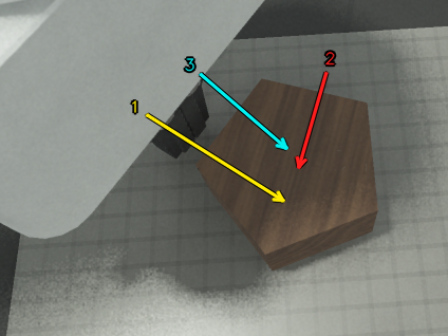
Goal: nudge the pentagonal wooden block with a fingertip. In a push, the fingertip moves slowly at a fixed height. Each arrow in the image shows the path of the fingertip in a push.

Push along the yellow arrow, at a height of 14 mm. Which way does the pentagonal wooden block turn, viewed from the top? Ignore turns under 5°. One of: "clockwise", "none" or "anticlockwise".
anticlockwise
